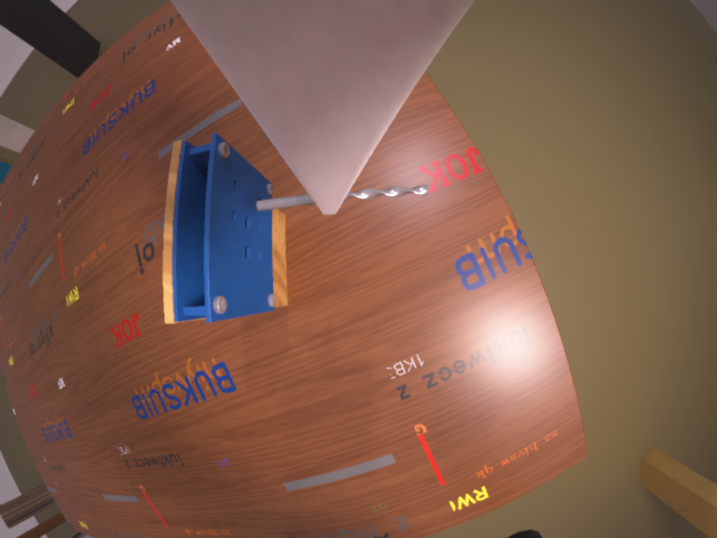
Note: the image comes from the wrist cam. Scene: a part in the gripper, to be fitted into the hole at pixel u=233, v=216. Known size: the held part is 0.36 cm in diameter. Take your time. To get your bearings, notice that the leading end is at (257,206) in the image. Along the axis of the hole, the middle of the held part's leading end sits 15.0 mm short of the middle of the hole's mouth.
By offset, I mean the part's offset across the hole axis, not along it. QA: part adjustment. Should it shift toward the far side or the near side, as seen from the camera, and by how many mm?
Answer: Far side, 10.1 mm
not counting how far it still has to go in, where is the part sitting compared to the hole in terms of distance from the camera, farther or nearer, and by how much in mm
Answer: nearer, 10.1 mm
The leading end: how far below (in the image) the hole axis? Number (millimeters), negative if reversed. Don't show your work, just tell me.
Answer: -2.5
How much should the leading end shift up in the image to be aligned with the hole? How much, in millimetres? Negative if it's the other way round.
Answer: -2.5
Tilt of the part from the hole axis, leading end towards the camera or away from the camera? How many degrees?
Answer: towards, 0.1 degrees
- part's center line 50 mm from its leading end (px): (407,190)
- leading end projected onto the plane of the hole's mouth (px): (220,211)
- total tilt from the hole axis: 0.5 degrees
